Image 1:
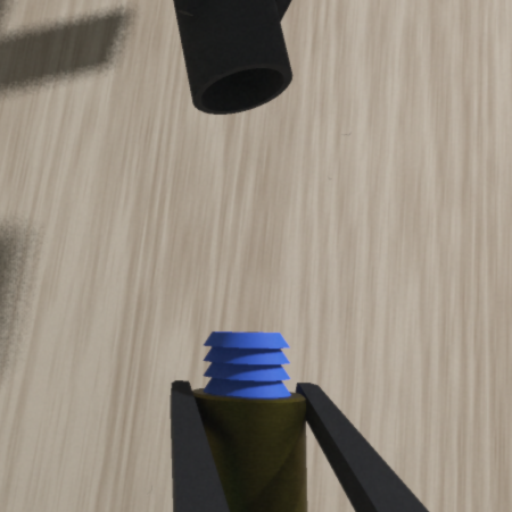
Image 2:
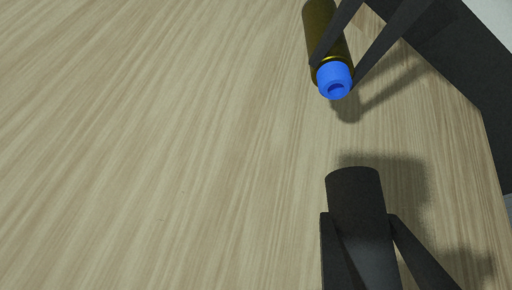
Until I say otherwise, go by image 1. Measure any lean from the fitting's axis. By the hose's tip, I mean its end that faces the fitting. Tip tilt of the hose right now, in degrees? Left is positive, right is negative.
-10°
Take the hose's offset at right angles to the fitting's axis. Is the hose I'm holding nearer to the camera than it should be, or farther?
It's farther than it should be.
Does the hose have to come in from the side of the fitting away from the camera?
Yes
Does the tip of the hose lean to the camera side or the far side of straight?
It leans to the camera side, by 6°.
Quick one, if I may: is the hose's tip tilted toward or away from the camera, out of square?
Toward
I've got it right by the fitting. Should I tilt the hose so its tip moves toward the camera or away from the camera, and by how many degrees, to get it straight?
Tip away from the camera, 6°
